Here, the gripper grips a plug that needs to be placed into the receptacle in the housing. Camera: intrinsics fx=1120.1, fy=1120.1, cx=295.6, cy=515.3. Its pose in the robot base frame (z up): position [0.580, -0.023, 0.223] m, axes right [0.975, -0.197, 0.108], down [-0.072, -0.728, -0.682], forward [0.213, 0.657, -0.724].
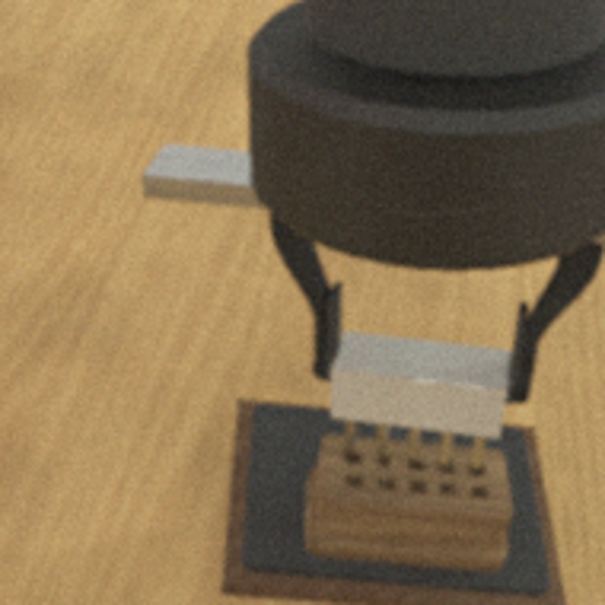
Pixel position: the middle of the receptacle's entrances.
(416, 474)

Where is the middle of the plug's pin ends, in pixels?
(415, 447)

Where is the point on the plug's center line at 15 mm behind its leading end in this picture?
(419, 399)

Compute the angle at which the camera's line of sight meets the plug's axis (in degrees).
52°

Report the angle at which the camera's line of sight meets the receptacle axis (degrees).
47°

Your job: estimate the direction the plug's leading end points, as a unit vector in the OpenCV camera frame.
[0.00, 0.75, 0.66]

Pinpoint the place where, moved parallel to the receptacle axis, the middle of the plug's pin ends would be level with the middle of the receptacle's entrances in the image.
(411, 462)

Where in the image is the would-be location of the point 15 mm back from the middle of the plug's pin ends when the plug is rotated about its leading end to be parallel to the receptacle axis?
(426, 402)

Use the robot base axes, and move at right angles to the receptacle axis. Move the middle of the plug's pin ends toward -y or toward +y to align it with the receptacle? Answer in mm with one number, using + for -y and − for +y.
+4.4

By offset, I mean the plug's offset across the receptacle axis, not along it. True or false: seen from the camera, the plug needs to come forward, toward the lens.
True

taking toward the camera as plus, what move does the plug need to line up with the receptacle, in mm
+3.9 mm

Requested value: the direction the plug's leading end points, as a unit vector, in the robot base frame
[0.09, -0.11, -0.99]

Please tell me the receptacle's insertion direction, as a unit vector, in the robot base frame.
[0.00, 0.00, -1.00]

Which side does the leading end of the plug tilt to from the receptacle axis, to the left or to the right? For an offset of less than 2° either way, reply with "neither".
right

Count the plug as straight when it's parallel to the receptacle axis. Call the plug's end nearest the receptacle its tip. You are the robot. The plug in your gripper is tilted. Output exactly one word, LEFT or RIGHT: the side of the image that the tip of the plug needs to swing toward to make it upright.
LEFT

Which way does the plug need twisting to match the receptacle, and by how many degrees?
Counterclockwise, 11°

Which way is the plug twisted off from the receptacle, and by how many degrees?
Clockwise, 11°

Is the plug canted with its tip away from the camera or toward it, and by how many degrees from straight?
Tip toward the camera, 4°

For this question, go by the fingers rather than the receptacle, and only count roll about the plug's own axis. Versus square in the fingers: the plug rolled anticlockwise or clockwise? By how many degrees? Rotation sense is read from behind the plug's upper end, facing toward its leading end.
0°

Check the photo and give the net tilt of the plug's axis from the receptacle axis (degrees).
8°
